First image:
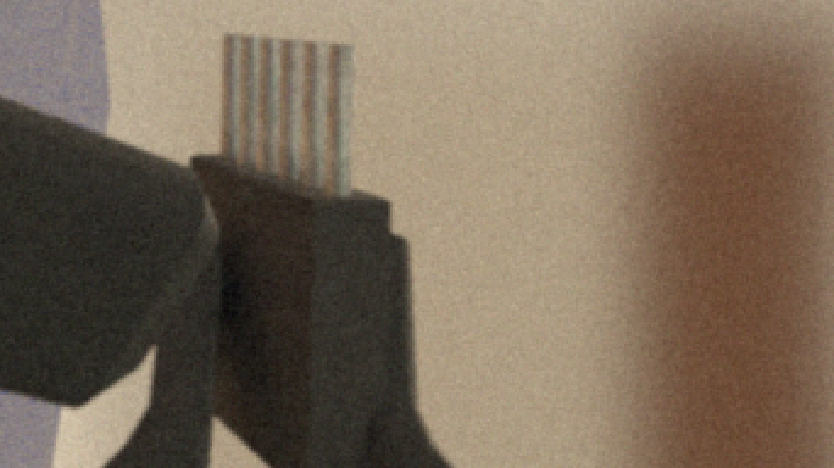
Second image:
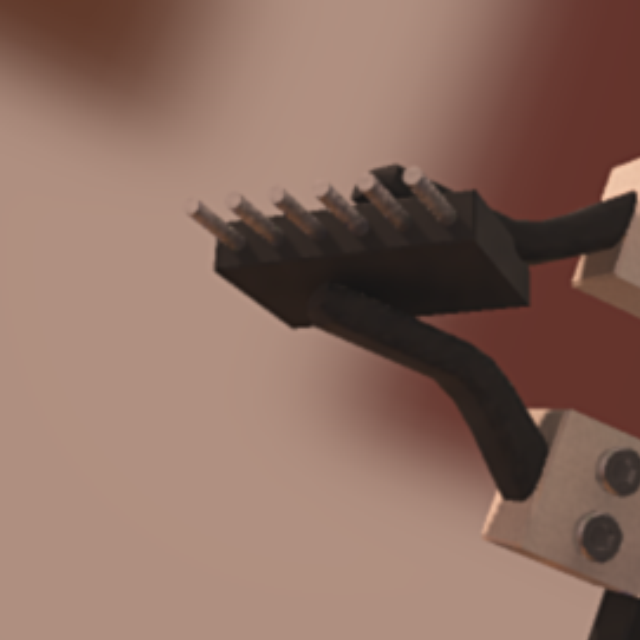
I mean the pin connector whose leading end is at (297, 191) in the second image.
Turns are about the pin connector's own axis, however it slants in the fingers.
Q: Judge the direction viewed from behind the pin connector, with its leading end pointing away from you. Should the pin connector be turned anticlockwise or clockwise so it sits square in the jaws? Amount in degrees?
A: anticlockwise, 21°
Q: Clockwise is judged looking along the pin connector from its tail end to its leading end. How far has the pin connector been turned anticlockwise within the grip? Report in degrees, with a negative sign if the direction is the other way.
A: -21
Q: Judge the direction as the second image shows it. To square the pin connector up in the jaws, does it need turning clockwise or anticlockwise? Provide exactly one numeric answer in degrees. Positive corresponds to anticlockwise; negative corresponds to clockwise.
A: -21
